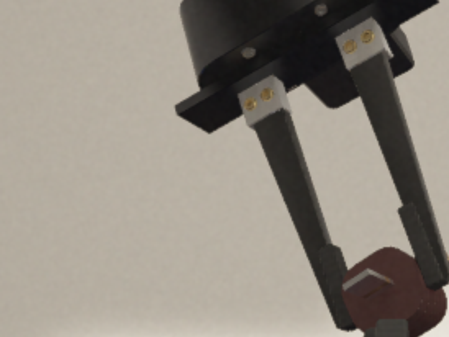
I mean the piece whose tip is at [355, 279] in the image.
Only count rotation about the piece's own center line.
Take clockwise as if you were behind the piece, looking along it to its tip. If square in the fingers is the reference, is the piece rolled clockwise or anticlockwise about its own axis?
clockwise
